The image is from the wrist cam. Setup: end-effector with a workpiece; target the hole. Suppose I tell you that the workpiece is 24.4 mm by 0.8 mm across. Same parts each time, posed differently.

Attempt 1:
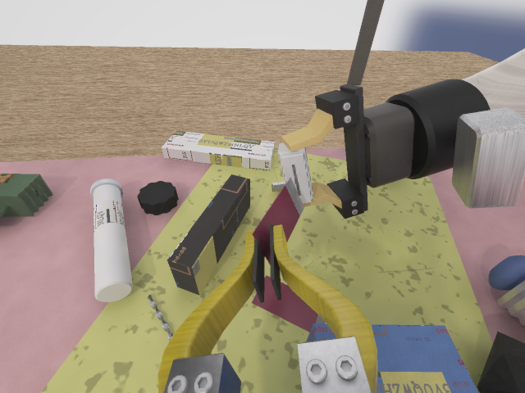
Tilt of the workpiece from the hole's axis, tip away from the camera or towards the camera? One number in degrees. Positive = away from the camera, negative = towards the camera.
-2
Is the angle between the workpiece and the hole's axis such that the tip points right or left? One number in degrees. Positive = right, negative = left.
18
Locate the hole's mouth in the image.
x=296, y=181
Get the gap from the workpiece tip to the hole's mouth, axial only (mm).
9.4

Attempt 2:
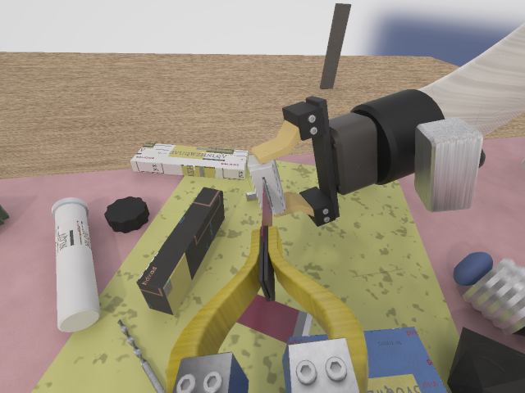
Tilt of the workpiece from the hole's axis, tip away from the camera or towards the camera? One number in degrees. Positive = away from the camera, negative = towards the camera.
0
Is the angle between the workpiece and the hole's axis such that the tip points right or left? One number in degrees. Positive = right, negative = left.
0
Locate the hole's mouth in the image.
x=267, y=193
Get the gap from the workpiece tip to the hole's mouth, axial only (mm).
1.8

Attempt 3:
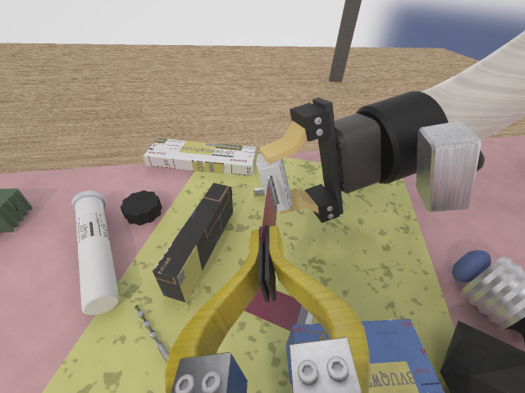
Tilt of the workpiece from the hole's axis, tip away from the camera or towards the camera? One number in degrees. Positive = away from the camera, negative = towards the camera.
-2
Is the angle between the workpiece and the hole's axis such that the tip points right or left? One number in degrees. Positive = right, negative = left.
3
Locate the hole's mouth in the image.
x=274, y=190
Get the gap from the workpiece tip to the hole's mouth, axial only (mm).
11.1

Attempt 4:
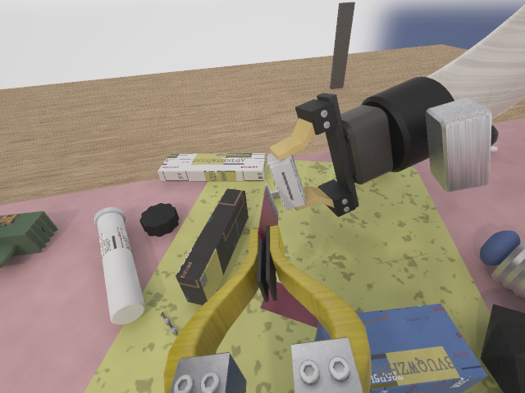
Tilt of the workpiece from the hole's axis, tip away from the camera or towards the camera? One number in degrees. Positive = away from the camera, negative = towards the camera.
3
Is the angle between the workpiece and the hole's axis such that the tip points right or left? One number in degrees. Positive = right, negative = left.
2
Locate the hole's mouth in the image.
x=288, y=187
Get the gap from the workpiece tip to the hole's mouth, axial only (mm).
14.7

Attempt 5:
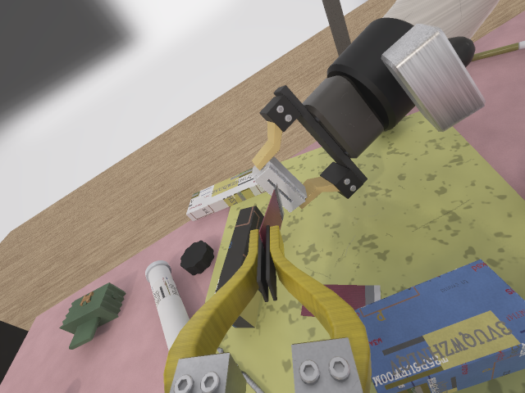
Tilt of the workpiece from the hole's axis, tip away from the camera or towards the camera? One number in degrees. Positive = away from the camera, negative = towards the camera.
4
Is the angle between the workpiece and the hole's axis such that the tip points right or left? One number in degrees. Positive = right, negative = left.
9
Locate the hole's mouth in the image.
x=280, y=191
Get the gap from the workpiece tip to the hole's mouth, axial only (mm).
10.7

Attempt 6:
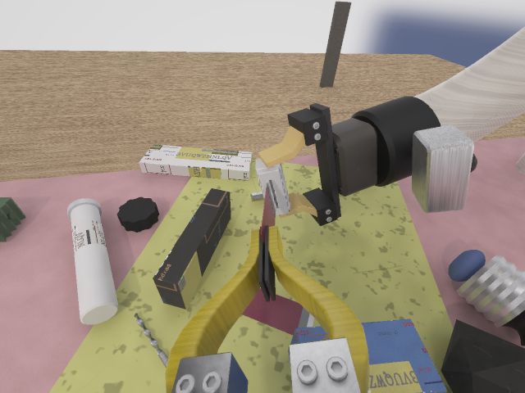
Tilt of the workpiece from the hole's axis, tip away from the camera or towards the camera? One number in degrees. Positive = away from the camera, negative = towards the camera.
2
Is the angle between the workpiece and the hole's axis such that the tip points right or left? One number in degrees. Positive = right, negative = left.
3
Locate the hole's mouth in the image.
x=274, y=194
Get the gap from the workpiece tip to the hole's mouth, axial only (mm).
11.0

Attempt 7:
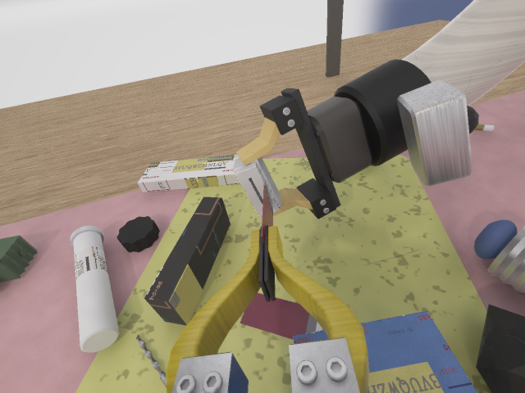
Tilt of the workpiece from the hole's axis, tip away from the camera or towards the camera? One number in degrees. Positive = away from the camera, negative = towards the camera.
-2
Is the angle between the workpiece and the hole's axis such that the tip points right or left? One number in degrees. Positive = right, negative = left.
1
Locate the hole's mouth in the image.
x=257, y=193
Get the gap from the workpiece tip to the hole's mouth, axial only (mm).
0.5

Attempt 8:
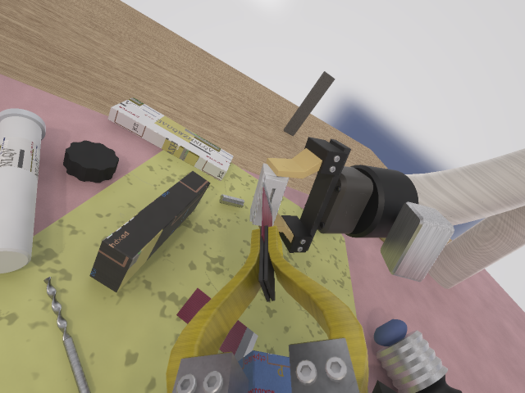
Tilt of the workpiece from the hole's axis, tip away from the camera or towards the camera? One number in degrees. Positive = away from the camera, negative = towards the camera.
-4
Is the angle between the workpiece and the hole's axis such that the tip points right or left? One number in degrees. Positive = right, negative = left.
3
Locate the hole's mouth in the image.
x=269, y=204
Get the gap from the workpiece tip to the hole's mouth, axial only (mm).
1.0
